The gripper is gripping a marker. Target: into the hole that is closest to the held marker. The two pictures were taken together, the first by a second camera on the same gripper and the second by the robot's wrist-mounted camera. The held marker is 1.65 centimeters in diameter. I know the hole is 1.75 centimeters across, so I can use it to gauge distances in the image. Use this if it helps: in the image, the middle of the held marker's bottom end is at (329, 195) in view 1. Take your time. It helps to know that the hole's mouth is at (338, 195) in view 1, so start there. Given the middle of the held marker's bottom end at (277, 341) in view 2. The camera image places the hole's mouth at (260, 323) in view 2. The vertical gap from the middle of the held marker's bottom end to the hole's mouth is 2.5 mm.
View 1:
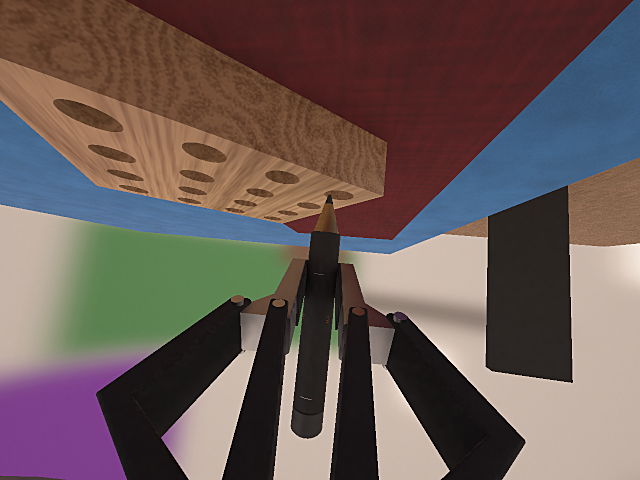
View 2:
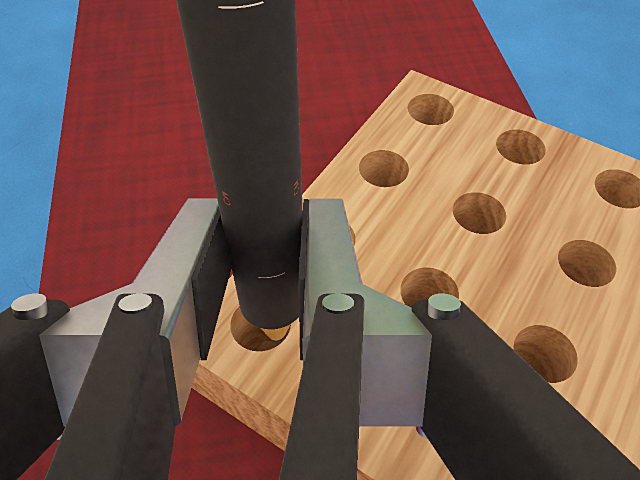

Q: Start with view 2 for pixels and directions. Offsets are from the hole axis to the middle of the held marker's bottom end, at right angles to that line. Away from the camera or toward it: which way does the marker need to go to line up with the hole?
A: away

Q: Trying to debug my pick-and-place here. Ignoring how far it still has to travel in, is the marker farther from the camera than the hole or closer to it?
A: Closer

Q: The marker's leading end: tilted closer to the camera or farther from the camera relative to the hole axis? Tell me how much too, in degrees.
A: 2 degrees closer

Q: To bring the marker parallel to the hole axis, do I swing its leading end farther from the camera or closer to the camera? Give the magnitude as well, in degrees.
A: 2 degrees farther

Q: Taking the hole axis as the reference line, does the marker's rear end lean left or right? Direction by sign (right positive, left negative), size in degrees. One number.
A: 0
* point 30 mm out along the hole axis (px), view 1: (333, 245)
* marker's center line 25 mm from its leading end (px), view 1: (325, 239)
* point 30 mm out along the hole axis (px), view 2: (250, 266)
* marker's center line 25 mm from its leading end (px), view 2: (271, 293)
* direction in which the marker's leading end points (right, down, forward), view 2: [0.00, 0.61, 0.79]
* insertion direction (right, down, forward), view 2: [0.00, 0.58, 0.81]
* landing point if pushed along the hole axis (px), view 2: (278, 345)
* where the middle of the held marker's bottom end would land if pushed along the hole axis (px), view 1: (330, 190)
